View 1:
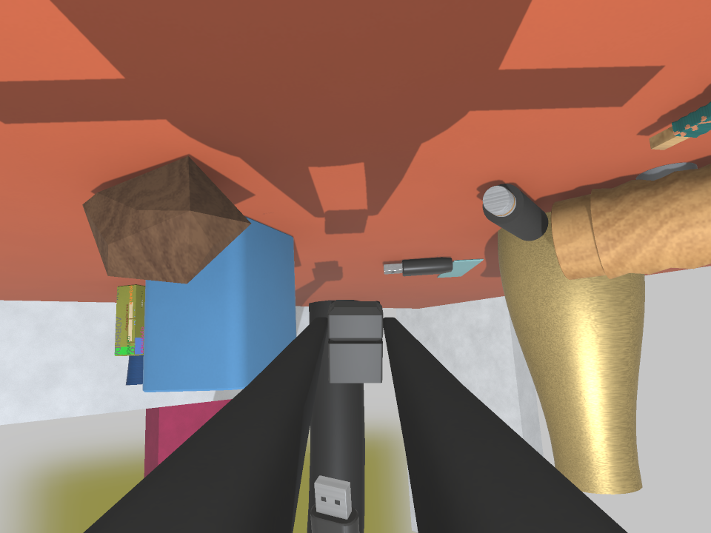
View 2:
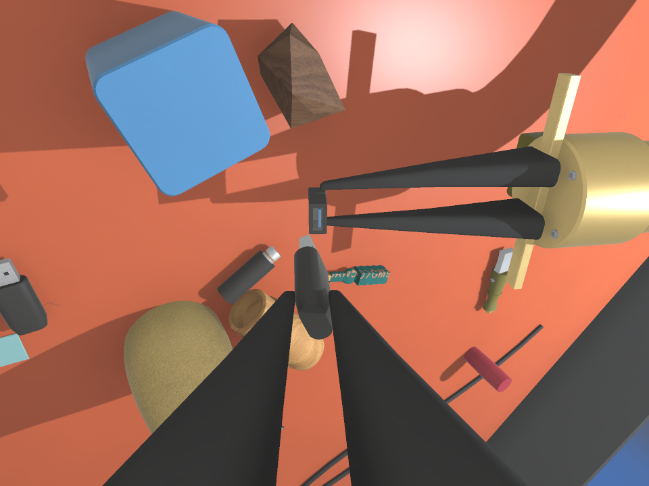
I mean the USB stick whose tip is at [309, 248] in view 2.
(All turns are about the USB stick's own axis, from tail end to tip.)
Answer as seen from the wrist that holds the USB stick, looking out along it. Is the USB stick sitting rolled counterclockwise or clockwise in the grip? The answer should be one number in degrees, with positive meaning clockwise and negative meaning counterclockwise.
-21.1

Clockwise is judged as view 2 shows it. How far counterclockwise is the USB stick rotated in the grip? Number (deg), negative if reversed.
21.1
